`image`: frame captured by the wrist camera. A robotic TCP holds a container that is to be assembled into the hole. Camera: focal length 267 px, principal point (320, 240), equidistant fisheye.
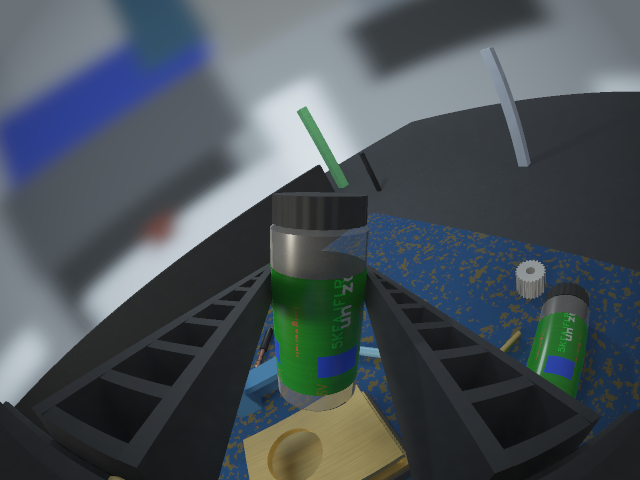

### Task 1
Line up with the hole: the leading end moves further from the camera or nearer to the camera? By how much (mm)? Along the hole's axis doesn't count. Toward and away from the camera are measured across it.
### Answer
further, 16 mm
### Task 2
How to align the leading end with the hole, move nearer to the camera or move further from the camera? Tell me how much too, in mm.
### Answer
further, 16 mm
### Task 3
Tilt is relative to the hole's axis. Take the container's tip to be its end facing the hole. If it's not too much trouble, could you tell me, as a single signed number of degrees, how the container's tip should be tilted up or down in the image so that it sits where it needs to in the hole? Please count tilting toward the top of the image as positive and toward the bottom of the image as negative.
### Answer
+28.5°
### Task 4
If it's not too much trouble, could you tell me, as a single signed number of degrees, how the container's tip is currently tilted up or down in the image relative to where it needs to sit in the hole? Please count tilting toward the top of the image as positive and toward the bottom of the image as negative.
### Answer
-28.5°
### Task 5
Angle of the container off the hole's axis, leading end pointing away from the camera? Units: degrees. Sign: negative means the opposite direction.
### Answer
13.9
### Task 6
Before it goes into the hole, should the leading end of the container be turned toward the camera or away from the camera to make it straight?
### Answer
toward
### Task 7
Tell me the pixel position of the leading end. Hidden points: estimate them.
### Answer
(317, 386)
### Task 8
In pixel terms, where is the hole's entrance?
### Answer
(293, 455)
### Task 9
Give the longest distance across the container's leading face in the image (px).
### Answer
69 px
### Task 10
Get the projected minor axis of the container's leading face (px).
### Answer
45 px
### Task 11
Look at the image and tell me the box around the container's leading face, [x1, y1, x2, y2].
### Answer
[282, 365, 351, 410]
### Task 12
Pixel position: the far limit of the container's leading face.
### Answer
(296, 369)
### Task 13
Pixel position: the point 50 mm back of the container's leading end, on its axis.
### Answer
(318, 309)
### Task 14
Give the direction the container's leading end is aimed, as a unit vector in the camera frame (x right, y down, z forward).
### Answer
[-0.02, 0.98, 0.21]
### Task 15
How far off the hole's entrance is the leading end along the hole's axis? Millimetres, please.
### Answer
45 mm
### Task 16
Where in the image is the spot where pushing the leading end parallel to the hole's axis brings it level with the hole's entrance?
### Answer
(349, 416)
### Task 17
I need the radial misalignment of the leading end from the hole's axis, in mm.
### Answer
48 mm
